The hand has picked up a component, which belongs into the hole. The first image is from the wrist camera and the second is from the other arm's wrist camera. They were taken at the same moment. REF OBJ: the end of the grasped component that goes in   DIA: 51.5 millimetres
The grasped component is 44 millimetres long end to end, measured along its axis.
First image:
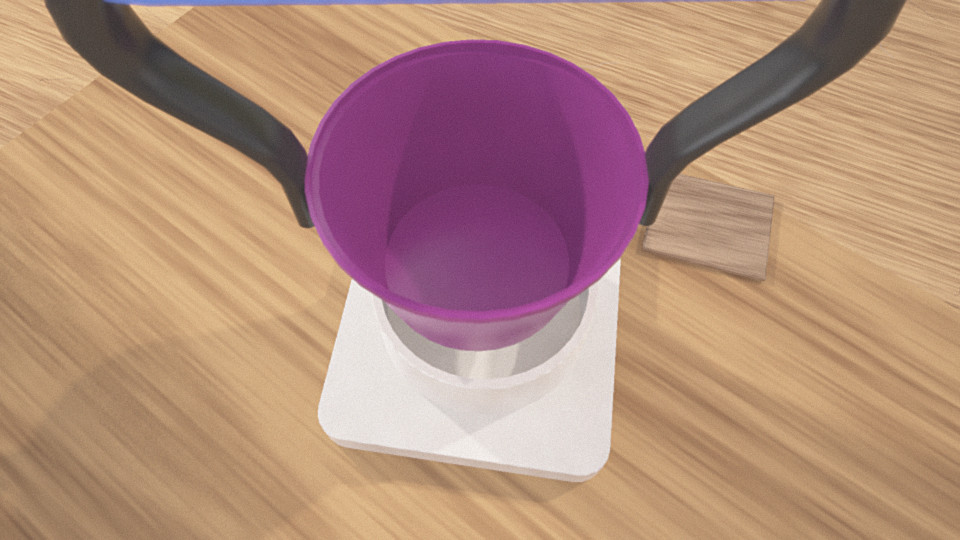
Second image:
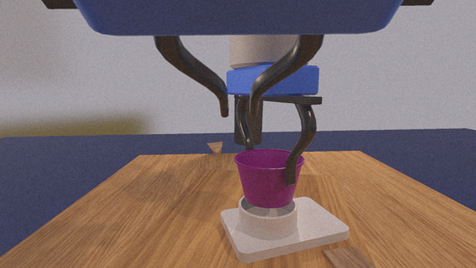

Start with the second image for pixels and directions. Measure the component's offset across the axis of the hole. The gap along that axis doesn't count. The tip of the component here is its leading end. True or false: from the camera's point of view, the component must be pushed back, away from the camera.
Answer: False

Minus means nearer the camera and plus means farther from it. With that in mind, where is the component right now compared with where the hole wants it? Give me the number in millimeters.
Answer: +3.0 mm

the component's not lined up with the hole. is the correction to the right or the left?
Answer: to the left
